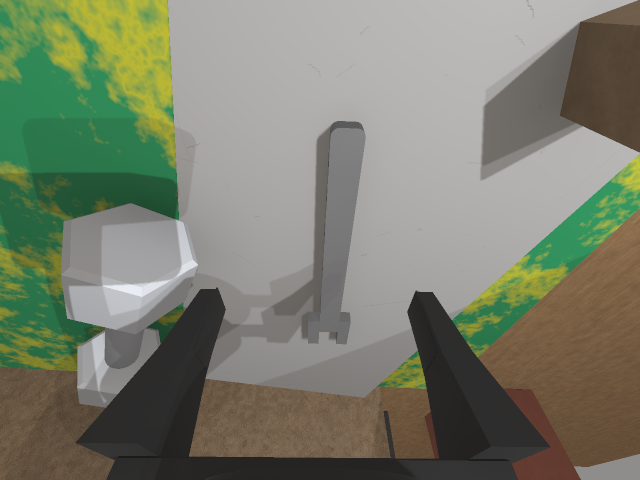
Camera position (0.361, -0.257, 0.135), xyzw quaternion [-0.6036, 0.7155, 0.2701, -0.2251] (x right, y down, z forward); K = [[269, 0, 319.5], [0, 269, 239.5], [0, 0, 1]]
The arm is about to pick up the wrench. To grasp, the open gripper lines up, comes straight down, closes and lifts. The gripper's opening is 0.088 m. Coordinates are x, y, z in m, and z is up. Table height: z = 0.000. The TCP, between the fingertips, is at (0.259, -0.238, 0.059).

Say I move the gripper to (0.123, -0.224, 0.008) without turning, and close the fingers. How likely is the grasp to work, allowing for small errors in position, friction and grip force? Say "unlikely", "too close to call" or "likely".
too close to call

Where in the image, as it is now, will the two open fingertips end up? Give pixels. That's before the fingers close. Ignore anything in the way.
(282, 342) and (375, 343)

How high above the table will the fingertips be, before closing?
0.008 m

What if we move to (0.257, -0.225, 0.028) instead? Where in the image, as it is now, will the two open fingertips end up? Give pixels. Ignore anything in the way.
(216, 257) and (372, 259)

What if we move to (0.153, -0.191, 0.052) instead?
(223, 380) and (338, 381)

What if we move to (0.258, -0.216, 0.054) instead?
(184, 294) and (363, 297)

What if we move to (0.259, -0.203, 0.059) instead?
(152, 306) and (336, 308)

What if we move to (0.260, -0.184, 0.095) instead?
(62, 386) and (290, 389)

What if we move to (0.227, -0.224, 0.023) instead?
(236, 284) and (372, 286)

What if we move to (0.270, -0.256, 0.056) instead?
(252, 273) and (452, 276)

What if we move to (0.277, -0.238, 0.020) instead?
(229, 216) and (394, 219)
